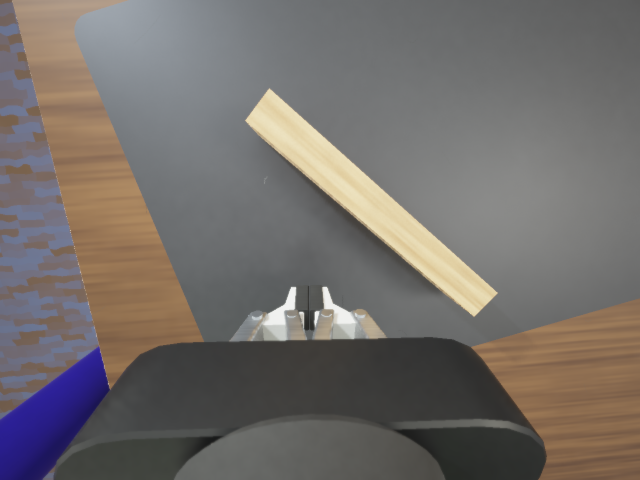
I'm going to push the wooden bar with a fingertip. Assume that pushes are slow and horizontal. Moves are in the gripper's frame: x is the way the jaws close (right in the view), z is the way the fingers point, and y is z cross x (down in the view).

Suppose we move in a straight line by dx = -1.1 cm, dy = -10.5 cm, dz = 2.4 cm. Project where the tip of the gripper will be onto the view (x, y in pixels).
(282, 73)

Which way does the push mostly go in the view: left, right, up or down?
up

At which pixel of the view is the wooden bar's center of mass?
(374, 211)

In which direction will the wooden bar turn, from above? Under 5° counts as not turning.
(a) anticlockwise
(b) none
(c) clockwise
c
